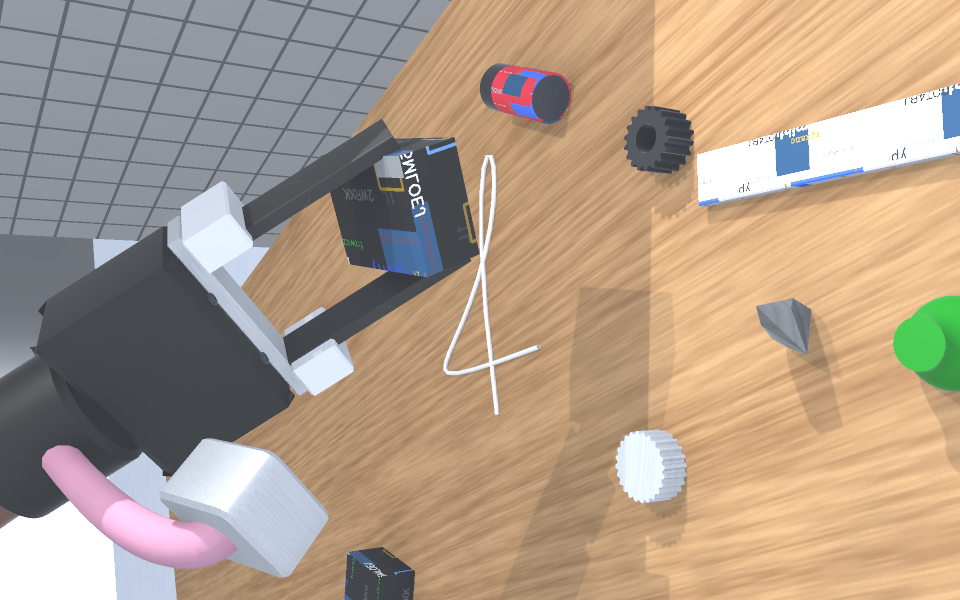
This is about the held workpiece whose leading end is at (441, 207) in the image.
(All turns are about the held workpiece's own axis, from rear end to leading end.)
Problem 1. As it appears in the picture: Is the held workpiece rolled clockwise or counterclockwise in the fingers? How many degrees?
Clockwise, 23.7°
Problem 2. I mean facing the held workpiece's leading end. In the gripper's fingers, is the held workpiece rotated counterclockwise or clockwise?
Clockwise
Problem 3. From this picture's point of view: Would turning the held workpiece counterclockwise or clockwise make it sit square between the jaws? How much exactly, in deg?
Counterclockwise, 23.7°
